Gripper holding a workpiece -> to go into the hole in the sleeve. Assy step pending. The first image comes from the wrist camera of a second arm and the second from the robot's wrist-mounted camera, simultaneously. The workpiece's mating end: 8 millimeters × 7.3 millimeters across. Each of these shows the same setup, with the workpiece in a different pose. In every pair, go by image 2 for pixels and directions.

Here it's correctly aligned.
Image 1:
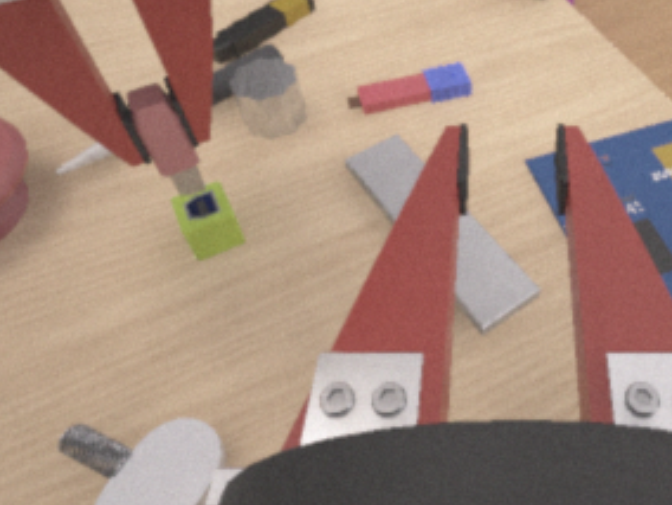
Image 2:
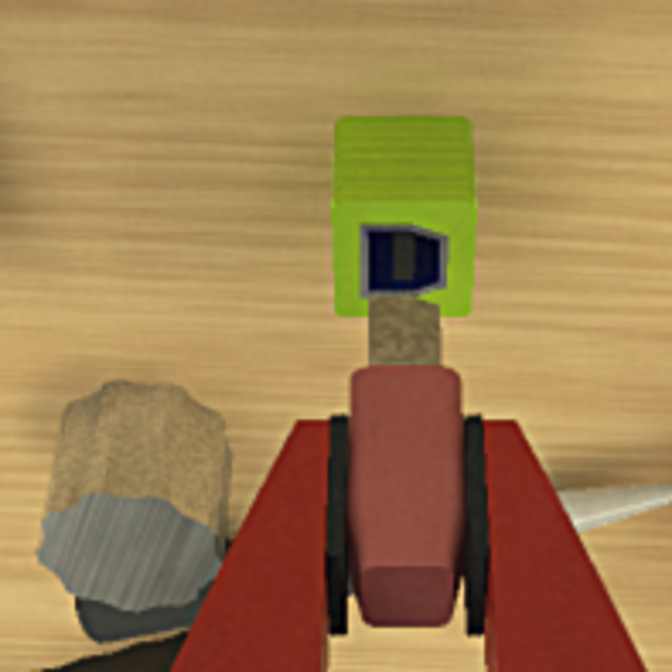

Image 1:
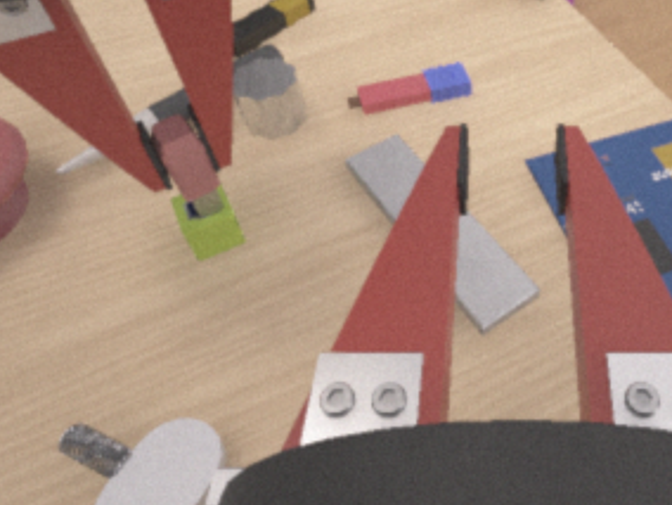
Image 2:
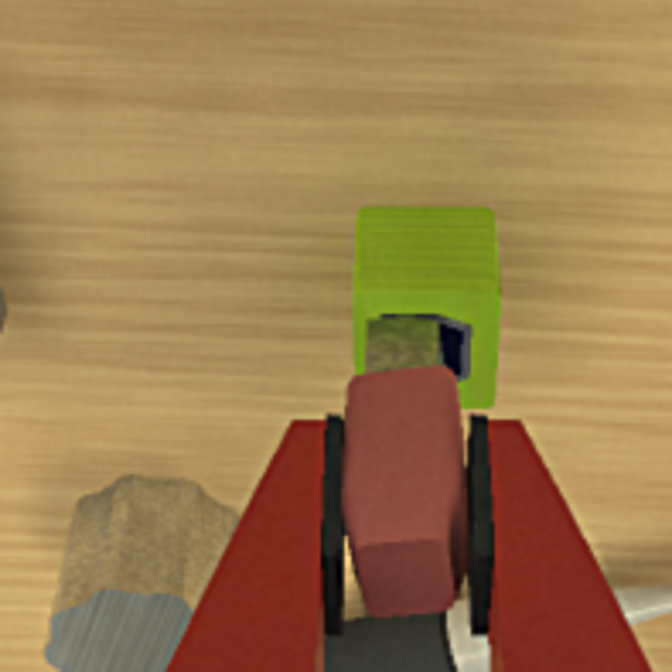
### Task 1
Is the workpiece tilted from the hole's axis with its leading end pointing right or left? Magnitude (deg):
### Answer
0 deg

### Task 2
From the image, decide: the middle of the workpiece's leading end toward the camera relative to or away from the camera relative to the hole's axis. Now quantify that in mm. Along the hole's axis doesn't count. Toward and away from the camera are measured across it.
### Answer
1.2 mm toward

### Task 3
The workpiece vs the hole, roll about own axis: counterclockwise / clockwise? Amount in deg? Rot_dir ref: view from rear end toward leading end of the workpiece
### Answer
8 deg counterclockwise
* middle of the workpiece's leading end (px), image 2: (406, 346)

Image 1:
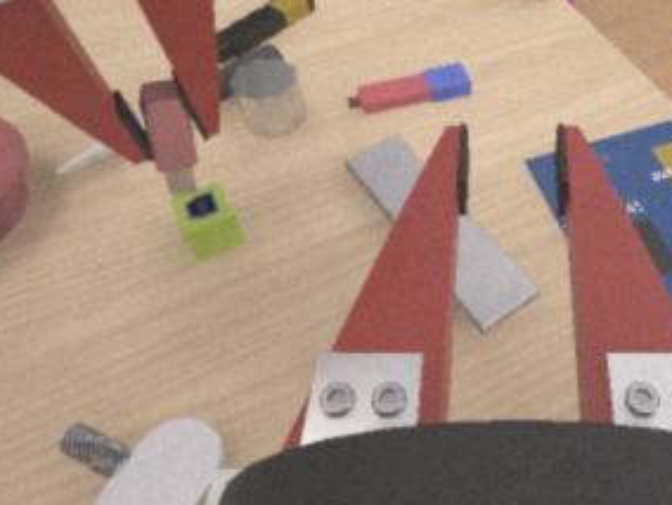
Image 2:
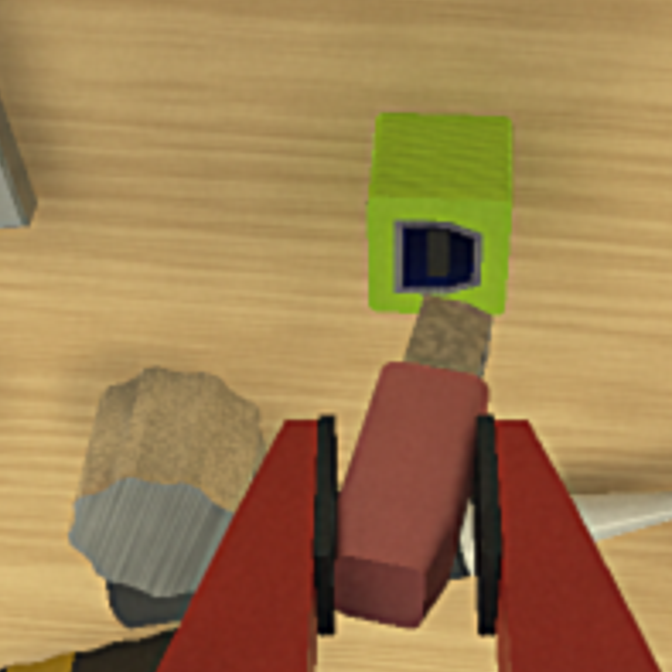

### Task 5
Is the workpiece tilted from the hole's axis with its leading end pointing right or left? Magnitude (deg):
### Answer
10 deg right

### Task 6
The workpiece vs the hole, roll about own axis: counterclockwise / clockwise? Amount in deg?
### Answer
2 deg clockwise
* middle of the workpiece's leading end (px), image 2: (456, 328)
